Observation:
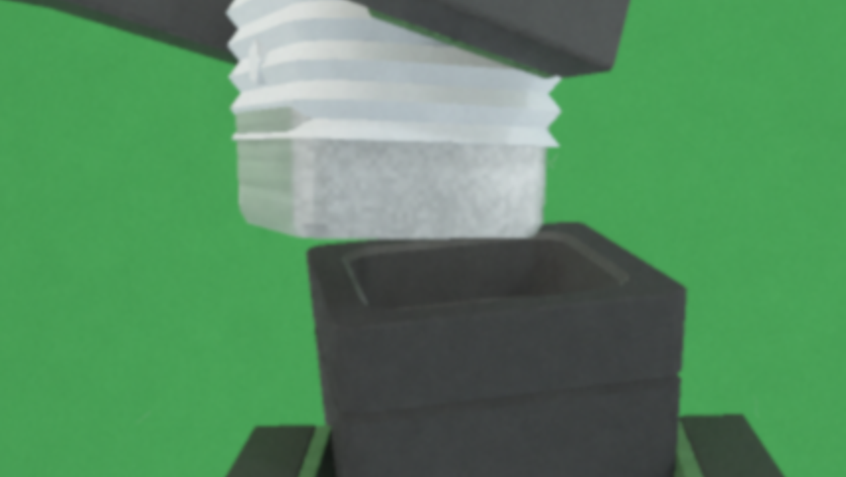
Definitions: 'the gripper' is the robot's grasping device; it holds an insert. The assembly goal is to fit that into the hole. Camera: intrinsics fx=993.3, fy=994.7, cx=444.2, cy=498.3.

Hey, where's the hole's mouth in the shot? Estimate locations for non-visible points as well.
(477, 265)

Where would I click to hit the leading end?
(385, 228)

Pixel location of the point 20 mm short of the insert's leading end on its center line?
(386, 47)

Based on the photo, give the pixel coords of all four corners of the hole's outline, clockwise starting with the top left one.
(344, 250), (557, 229), (634, 283), (374, 311)

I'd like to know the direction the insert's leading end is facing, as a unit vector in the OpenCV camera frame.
[-0.03, 0.95, 0.32]

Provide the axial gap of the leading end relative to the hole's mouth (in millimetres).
9.1 mm

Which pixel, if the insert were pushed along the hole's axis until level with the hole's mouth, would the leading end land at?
(390, 302)

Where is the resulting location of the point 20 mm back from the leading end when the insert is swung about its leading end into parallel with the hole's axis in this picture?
(371, 47)

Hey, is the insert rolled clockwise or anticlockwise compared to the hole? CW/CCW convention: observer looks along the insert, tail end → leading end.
Anticlockwise

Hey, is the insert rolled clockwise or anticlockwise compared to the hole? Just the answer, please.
Anticlockwise

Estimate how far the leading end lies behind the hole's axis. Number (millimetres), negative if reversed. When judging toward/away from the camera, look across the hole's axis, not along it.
-16.0

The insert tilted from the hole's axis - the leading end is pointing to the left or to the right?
Left

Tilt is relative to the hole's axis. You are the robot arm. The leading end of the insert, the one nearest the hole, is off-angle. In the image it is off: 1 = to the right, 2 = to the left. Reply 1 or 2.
2

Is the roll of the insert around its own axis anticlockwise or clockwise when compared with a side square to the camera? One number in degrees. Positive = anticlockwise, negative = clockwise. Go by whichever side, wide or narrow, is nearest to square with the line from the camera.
21

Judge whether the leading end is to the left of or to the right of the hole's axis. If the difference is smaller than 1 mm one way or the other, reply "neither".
Left

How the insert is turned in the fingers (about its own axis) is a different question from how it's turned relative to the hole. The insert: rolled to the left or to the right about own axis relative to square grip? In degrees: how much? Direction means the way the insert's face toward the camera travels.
0°

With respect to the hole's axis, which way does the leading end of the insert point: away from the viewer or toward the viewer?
Toward

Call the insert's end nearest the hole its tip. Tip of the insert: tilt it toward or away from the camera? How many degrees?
Away, 8°
